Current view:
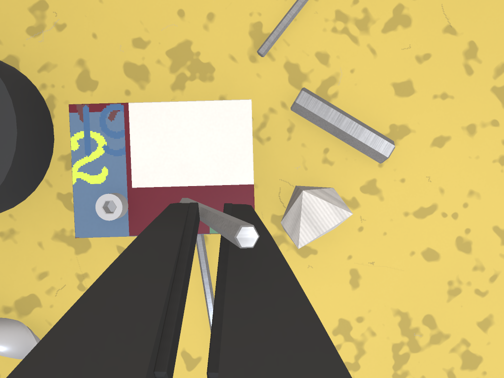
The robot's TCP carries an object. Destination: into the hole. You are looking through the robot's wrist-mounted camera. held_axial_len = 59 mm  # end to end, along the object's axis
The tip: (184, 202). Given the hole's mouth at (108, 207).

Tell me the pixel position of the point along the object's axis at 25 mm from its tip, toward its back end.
(199, 210)

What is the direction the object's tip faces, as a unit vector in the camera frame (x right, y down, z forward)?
[-0.30, -0.03, 0.95]

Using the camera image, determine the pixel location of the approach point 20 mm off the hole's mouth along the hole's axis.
(72, 215)

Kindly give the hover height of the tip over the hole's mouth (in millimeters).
0.5

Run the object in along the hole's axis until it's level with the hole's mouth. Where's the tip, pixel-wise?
(185, 202)

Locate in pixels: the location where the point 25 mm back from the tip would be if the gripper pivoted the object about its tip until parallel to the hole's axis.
(162, 212)

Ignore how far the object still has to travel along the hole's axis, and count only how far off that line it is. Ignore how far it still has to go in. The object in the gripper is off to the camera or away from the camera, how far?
To the camera, 20.3 mm.

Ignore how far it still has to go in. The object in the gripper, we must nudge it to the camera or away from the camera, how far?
Away from the camera, 20.3 mm.

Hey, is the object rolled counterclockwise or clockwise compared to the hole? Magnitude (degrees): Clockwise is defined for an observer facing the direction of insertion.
3 degrees clockwise

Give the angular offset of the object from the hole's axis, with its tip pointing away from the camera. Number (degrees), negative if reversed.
17

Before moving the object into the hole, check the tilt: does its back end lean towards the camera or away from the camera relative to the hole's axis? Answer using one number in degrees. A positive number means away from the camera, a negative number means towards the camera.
-17

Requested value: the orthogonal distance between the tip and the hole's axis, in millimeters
20.8
